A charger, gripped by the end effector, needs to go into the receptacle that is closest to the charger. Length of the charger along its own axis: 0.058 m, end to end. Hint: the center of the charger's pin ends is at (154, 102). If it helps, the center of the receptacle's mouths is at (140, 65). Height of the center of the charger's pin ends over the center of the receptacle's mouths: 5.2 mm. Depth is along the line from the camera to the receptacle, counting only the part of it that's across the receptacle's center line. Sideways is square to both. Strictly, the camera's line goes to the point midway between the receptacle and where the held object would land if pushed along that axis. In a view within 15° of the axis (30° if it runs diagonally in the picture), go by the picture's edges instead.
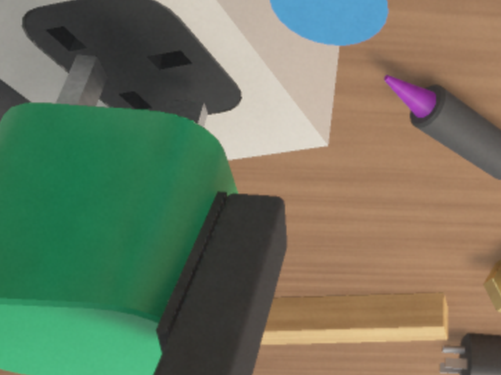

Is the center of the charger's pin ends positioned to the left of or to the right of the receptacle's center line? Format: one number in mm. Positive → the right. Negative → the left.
4.8

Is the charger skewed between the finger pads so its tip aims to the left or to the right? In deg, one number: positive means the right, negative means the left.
0

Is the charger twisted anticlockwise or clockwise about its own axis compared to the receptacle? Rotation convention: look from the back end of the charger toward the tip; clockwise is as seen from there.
clockwise

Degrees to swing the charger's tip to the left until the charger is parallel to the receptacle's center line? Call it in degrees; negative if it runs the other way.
2

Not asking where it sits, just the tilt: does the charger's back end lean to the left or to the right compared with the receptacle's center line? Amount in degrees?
2° left

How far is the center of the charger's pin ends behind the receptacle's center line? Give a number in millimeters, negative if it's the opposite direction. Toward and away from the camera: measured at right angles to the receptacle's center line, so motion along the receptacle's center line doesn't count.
4.8

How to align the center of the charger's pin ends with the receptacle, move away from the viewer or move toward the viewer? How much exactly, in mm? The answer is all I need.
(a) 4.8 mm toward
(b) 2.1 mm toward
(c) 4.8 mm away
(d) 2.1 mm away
a

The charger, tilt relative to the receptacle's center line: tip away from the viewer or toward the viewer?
away

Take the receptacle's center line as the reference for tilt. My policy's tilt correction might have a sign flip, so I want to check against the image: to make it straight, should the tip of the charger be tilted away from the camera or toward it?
The tip should be tilted toward the camera.
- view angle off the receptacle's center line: 54°
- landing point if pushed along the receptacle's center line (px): (159, 84)
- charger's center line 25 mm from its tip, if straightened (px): (128, 197)
